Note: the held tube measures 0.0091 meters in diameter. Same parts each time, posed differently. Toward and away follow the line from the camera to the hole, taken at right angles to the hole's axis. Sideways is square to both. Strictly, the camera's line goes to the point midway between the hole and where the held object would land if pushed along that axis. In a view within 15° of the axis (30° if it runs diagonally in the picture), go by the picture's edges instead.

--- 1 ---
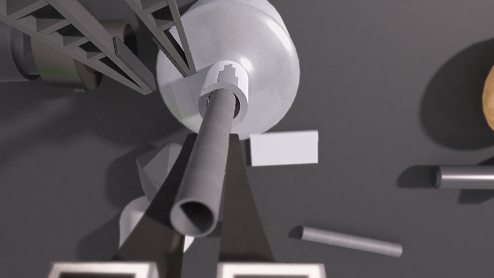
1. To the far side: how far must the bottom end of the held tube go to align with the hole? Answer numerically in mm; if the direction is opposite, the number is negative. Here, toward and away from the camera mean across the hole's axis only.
2.3
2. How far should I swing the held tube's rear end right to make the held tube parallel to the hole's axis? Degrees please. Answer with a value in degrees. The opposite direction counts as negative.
1
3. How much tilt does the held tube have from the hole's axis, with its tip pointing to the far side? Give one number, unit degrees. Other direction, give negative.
0
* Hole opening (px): (222, 106)
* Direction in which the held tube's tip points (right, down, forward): [0.03, -0.41, 0.91]
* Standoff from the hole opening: 0.8 mm

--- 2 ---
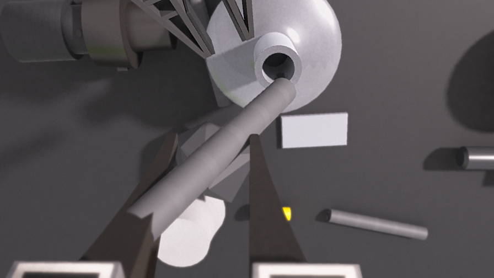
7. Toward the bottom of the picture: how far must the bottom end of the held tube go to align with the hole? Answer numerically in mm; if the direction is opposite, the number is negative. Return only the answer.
-2.7
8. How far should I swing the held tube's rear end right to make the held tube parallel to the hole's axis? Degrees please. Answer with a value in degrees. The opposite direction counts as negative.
30
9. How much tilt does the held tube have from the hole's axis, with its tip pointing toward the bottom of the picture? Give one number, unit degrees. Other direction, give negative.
-11
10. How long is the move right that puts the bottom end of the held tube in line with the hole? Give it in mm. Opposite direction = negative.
-0.7
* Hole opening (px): (278, 69)
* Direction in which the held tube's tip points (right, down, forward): [0.50, -0.50, 0.70]
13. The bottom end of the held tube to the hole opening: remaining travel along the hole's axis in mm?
Unclear from nearly end-on: about 17 to 33 mm. A side view would help.

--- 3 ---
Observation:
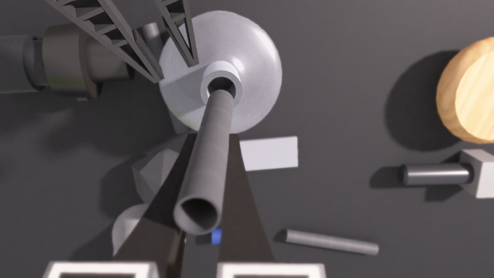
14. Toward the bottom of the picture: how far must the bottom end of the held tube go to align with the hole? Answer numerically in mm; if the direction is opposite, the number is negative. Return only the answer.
1.9
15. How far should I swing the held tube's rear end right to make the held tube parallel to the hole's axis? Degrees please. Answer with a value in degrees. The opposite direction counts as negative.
4
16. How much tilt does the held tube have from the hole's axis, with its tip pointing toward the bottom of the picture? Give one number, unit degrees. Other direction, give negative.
-5
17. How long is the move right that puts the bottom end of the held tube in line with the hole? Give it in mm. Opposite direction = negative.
0.5
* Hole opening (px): (221, 91)
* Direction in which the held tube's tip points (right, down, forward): [0.01, -0.39, 0.92]
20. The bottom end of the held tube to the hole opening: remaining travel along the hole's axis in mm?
Unclear from nearly end-on: about 27 to 45 mm. A side view would help.

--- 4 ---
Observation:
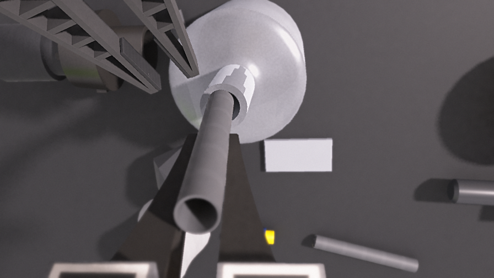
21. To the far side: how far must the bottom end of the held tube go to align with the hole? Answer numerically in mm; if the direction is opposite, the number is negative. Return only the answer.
3.5
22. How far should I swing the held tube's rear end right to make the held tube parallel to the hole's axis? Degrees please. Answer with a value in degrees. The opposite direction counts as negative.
-5
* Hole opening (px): (223, 106)
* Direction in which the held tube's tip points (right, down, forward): [0.01, -0.39, 0.92]
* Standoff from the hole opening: 6.3 mm

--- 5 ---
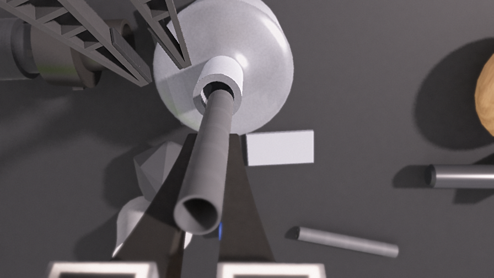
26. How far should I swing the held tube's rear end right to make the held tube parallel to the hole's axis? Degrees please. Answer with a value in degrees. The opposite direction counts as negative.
0
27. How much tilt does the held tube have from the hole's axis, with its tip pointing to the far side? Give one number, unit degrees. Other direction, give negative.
0
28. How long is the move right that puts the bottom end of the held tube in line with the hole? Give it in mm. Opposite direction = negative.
-1.6
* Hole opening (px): (217, 97)
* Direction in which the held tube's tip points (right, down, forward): [0.00, -0.39, 0.92]
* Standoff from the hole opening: 5.2 mm

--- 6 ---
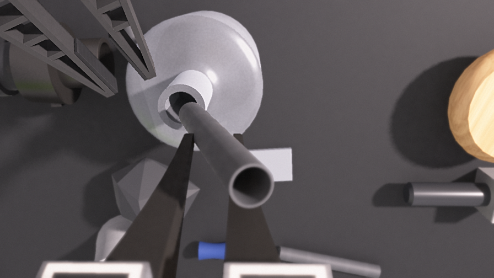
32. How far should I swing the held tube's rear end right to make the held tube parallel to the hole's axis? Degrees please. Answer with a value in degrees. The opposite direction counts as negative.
-13
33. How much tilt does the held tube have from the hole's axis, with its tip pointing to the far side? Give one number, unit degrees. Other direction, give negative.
12
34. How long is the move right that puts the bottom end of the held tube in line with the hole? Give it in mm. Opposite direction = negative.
-4.4
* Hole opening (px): (181, 107)
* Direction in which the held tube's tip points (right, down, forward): [-0.29, -0.25, 0.93]
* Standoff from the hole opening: 8.3 mm

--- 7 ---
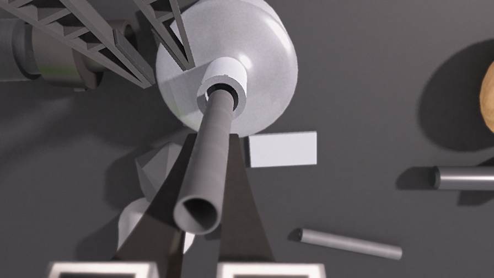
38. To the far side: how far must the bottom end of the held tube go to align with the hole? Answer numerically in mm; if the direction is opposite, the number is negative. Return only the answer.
0.0
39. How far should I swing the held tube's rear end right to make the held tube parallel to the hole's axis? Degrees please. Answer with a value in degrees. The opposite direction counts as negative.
0
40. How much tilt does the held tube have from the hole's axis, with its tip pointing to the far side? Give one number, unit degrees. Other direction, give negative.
0
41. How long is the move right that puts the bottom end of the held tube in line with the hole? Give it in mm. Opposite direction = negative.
0.0
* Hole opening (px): (221, 99)
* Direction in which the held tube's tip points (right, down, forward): [0.01, -0.39, 0.92]
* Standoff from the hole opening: 3.0 mm

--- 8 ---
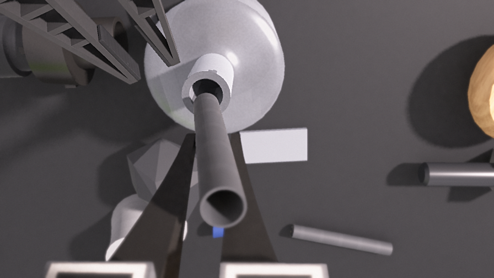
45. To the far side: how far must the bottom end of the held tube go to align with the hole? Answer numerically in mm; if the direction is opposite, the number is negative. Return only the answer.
-1.8
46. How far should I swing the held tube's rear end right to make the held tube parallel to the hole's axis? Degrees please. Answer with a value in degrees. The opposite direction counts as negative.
-7
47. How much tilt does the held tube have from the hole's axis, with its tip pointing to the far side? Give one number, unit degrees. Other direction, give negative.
5
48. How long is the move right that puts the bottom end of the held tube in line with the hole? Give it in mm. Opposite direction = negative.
-1.1
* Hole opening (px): (206, 95)
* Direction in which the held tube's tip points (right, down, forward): [-0.14, -0.35, 0.93]
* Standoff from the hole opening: 5.8 mm
